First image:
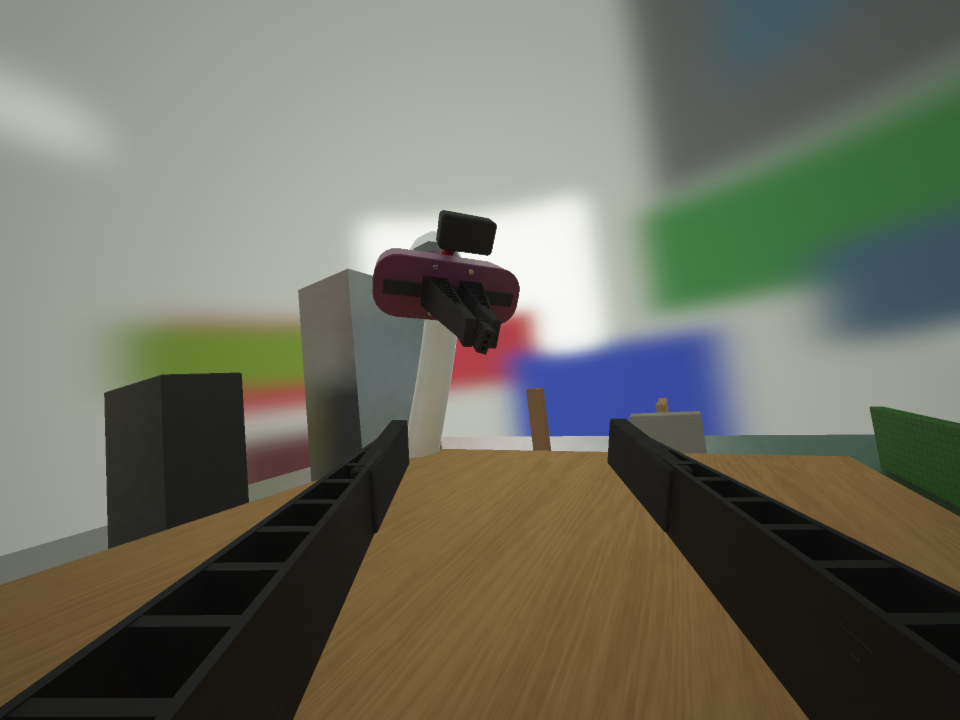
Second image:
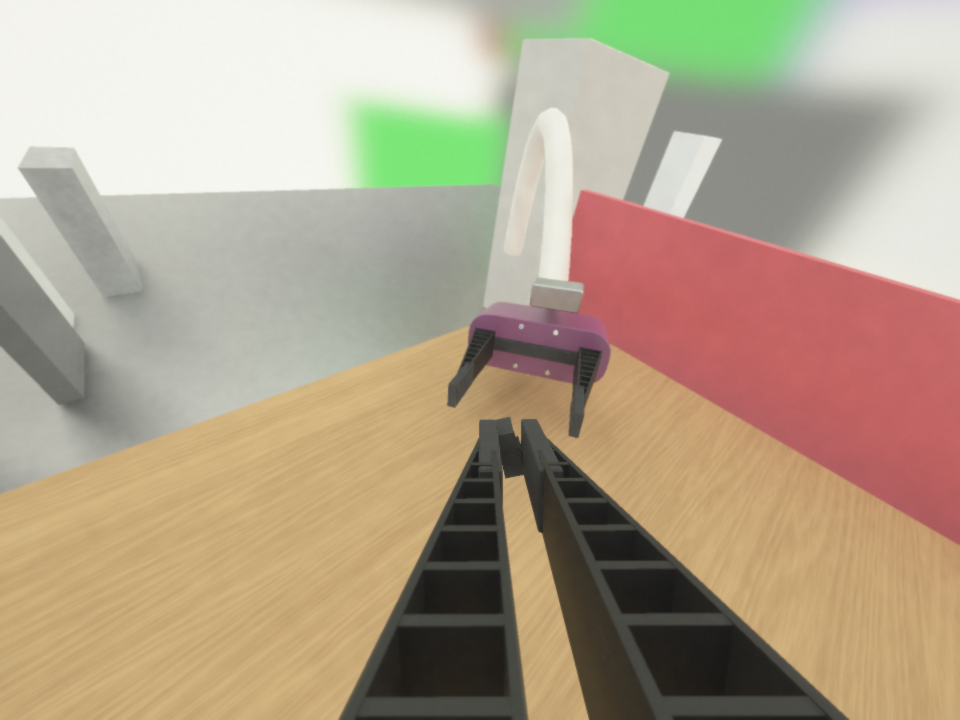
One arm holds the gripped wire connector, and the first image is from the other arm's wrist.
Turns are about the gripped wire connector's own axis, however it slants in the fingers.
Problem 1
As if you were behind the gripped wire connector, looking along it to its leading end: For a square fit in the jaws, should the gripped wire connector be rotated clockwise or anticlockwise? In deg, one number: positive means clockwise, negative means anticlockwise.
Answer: 13
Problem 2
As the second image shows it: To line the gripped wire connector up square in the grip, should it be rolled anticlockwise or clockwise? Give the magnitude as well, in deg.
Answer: 13 degrees clockwise
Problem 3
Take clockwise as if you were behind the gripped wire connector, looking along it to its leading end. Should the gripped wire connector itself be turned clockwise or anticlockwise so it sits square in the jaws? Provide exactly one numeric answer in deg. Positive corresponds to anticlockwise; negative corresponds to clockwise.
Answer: -13
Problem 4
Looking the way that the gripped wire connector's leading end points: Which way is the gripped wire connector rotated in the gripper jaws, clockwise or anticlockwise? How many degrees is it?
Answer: 13 degrees anticlockwise
